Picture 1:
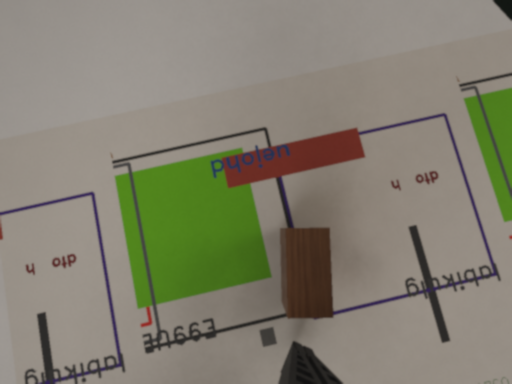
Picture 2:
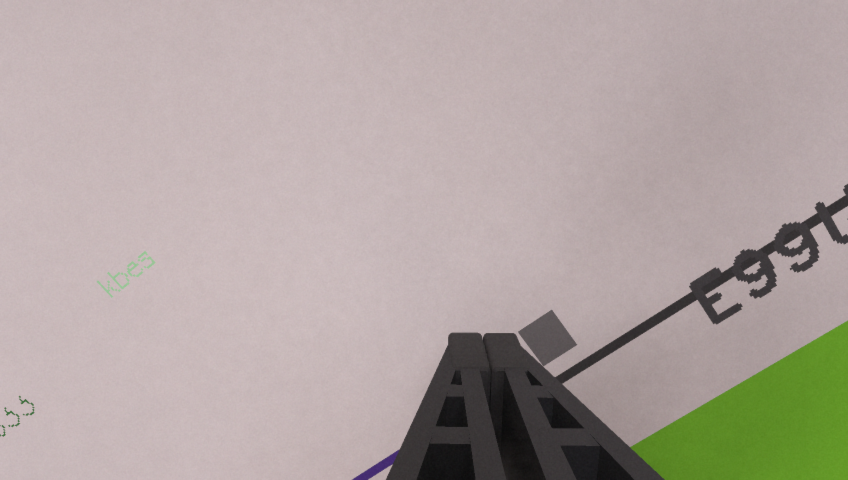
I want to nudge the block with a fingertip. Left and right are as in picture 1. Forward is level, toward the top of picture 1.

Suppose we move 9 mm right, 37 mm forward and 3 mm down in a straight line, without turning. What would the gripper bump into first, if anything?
The block
